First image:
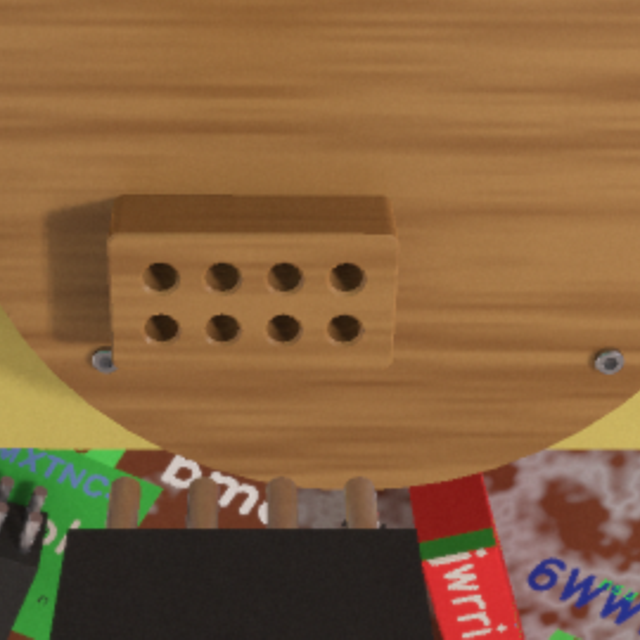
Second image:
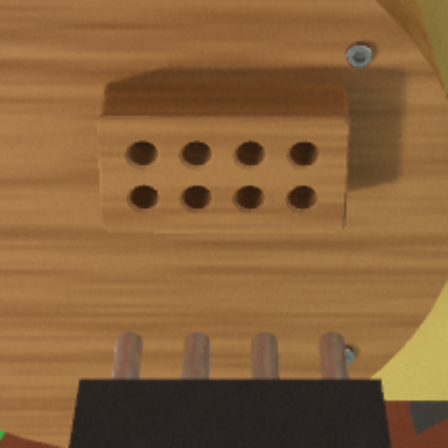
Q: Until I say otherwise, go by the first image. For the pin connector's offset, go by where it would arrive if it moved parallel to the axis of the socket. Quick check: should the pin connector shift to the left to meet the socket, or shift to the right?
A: It should shift to the right.
